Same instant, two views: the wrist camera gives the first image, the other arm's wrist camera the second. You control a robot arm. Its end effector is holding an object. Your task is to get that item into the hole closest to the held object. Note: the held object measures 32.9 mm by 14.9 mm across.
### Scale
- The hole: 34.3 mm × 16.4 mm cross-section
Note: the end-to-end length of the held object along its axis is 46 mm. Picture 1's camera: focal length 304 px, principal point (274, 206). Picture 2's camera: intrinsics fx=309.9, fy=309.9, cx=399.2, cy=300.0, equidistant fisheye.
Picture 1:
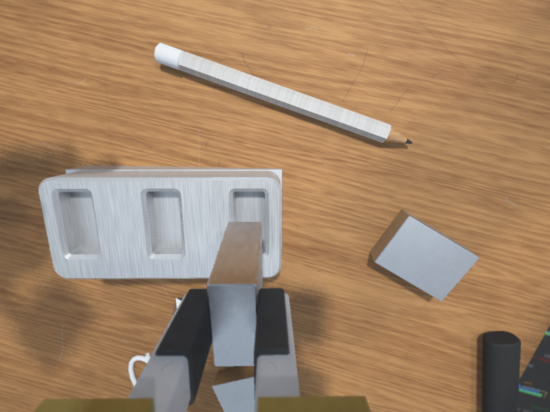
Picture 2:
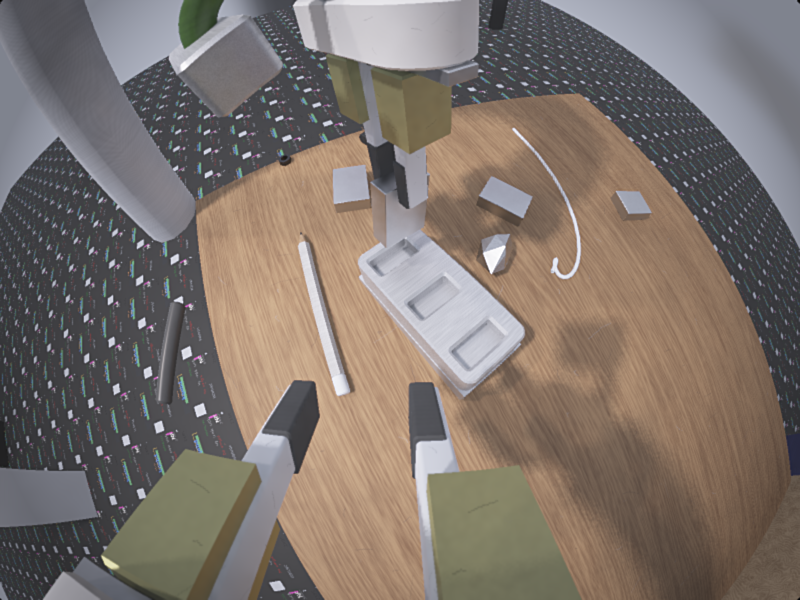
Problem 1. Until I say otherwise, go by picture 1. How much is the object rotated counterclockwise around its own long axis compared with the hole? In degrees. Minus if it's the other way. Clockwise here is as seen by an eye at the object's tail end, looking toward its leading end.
0.0
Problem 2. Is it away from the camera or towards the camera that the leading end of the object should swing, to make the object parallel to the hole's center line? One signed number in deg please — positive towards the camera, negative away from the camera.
-6.6
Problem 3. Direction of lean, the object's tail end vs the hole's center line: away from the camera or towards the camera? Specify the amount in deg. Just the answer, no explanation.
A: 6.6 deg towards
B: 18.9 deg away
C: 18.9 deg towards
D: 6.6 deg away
D
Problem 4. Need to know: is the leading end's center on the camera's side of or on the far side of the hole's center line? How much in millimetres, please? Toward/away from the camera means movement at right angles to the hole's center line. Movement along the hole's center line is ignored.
Far side, 7.1 mm
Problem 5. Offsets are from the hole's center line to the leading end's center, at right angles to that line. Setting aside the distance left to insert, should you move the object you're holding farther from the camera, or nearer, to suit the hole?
Nearer
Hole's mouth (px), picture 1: (249, 224)
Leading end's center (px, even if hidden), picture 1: (245, 254)
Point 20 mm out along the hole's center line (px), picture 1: (246, 238)
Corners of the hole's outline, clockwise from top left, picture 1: (232, 192), (264, 192), (265, 255), (234, 255)
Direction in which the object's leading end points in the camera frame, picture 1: [-0.01, -0.36, 0.93]
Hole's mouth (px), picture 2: (393, 254)
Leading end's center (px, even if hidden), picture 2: (399, 231)
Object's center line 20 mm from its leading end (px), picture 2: (399, 209)
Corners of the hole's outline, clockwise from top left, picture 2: (368, 260), (404, 236), (418, 249), (381, 275)
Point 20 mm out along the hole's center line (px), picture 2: (390, 237)
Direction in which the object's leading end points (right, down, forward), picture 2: [-0.02, 0.51, 0.86]
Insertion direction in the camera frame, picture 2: [0.07, 0.45, 0.89]
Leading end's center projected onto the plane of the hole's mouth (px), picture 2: (401, 249)
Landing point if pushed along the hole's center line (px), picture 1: (249, 237)
